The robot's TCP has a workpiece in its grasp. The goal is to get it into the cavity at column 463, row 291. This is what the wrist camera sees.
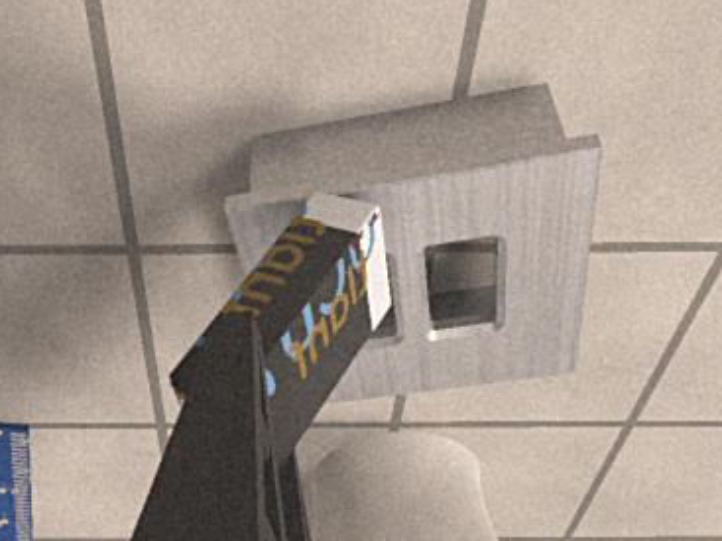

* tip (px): (356, 246)
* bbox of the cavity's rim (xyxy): [424, 240, 498, 336]
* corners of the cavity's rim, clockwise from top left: (424, 251), (498, 240), (498, 327), (431, 336)
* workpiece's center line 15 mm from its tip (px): (305, 317)
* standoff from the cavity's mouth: 6 mm
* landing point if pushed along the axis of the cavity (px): (354, 220)
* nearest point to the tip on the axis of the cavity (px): (467, 316)
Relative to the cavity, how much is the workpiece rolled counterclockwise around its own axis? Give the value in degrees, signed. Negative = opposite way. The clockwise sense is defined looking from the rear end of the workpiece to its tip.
0
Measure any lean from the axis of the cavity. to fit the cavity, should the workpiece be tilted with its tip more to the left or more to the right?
left
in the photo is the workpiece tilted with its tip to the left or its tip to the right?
right
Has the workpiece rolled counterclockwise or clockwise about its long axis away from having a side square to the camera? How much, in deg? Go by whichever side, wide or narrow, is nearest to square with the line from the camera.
33° counterclockwise
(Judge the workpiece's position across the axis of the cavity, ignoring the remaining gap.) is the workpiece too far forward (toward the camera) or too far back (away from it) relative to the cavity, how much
too far forward, 19 mm
